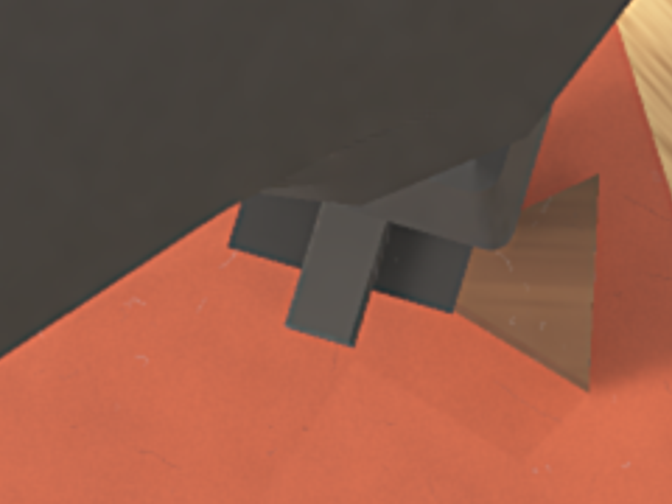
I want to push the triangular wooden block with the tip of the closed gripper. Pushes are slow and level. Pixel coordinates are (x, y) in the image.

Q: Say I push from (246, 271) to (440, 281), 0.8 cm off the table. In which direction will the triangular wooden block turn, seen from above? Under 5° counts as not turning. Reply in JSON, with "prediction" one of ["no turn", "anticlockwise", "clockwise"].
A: {"prediction": "no turn"}

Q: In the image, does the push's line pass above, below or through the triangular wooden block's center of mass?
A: Through it

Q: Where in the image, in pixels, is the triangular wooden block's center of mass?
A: (530, 282)

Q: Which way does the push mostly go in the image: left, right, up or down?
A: right
